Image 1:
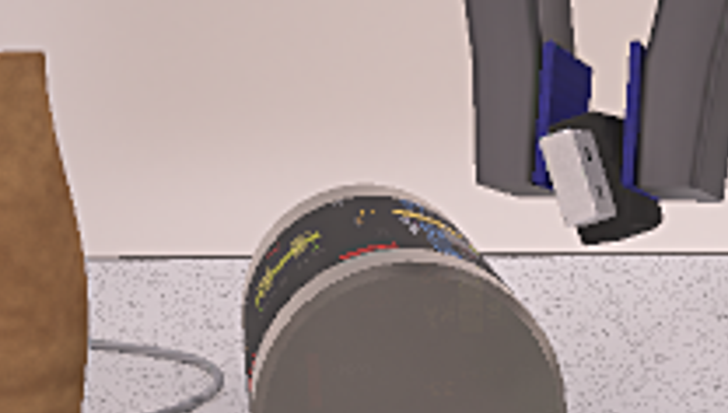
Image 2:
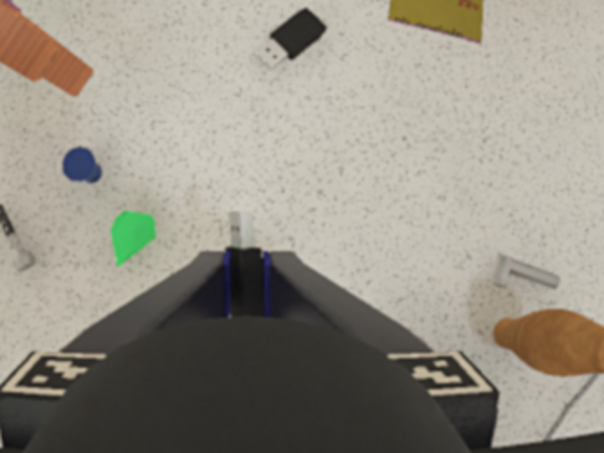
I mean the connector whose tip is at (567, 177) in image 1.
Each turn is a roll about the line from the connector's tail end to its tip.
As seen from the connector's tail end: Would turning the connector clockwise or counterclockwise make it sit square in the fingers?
Counterclockwise
